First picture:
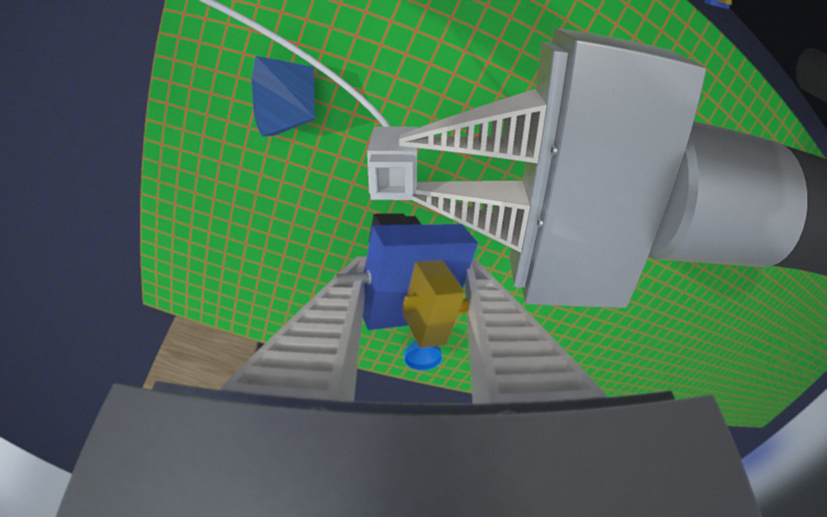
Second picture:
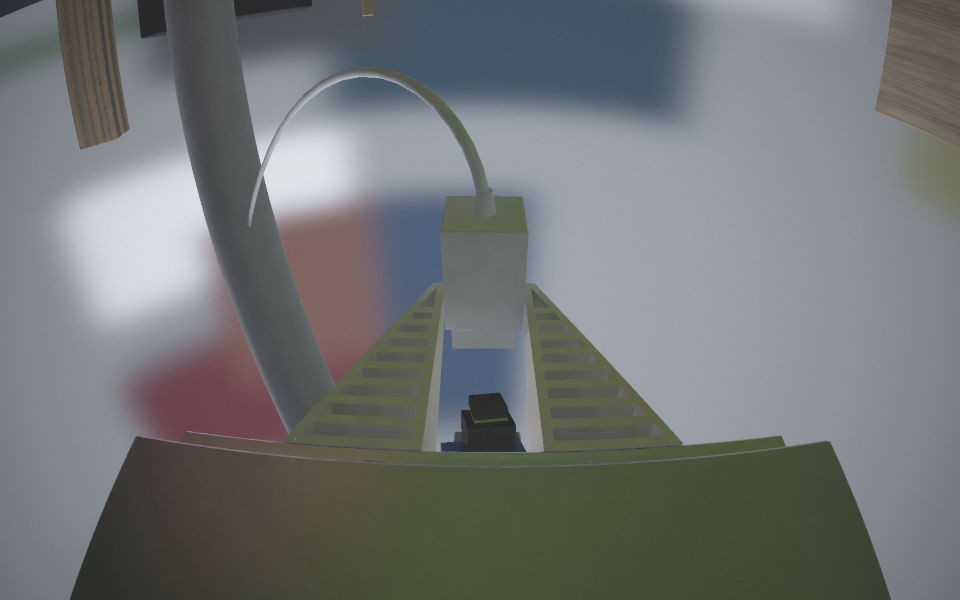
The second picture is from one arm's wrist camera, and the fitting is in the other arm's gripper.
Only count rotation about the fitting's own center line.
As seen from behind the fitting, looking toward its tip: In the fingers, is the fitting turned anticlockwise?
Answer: No
